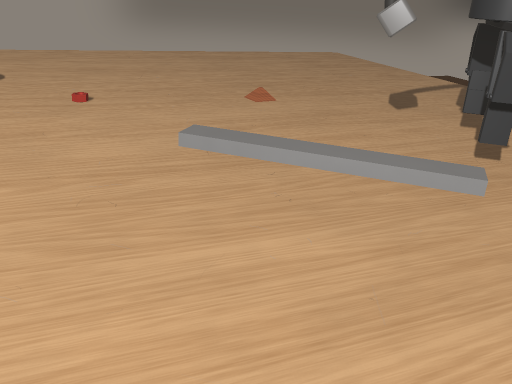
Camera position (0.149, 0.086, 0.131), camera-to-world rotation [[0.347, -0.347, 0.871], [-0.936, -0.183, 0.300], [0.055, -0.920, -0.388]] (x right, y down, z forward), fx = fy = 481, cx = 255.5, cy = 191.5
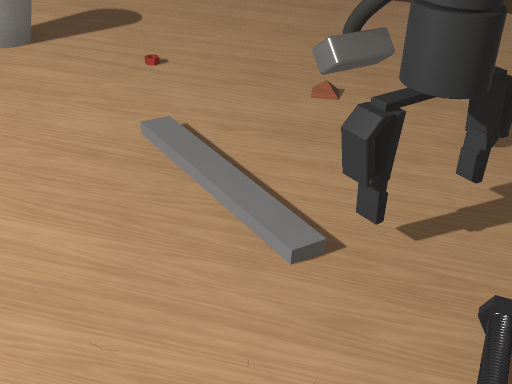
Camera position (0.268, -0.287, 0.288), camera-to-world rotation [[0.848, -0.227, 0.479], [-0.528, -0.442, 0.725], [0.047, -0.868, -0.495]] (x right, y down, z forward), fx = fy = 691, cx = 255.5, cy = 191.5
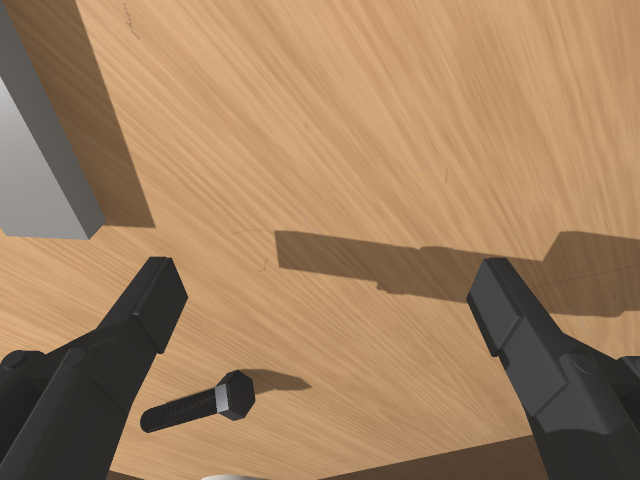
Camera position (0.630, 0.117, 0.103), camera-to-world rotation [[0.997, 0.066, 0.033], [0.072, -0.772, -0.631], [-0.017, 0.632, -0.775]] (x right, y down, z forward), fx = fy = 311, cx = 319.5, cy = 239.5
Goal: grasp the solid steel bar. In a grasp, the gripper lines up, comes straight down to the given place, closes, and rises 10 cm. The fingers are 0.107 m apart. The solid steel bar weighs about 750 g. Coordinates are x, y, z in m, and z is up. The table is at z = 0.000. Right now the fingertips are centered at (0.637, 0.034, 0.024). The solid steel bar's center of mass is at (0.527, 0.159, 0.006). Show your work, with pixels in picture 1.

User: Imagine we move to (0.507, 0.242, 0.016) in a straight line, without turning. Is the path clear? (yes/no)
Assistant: Path of the gripper's tip: (481, 126) to (221, 136)
Height above the table: 0.024 m to 0.016 m
Nothing is in the way.
Answer: yes
